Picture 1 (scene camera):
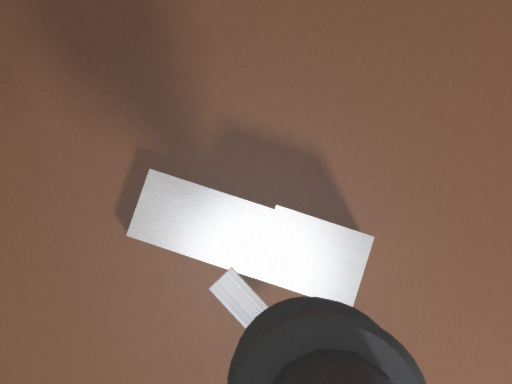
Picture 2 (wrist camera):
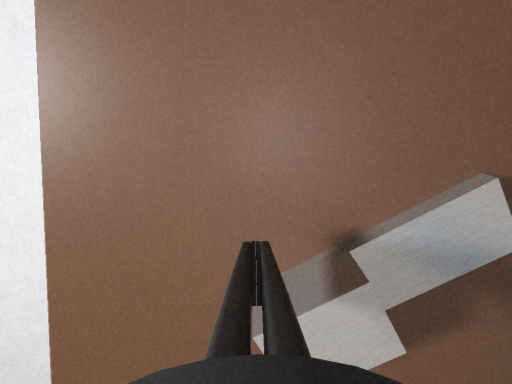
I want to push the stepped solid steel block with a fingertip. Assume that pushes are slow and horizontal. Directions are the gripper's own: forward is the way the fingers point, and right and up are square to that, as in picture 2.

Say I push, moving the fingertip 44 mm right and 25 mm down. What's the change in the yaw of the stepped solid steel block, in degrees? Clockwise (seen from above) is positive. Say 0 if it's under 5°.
0

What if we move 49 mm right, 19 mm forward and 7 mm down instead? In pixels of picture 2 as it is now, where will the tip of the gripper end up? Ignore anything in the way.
[348, 247]

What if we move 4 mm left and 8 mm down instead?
[247, 269]

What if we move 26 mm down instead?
[256, 302]

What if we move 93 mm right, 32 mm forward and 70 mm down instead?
[404, 328]

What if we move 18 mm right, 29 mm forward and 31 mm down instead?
[286, 279]

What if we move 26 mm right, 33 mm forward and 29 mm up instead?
[302, 176]
